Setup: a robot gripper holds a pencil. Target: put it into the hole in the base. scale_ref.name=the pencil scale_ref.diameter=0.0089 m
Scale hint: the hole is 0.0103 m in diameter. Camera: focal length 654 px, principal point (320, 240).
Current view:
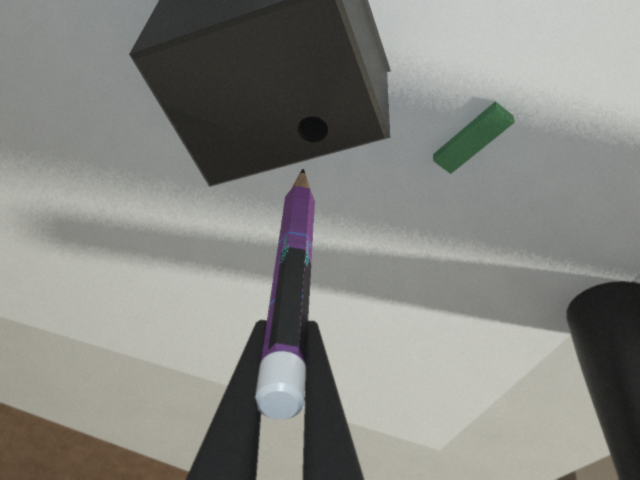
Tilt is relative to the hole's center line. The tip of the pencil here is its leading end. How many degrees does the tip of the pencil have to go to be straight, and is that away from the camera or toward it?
14°, toward the camera
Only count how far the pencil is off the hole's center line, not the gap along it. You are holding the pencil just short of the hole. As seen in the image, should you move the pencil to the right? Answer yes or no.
Yes
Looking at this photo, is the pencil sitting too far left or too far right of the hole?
It's sitting too far left.
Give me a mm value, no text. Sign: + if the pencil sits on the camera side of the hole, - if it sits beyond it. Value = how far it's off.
-6.0
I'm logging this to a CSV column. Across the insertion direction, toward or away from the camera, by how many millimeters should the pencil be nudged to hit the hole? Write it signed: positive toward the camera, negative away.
6.0
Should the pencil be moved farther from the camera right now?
No
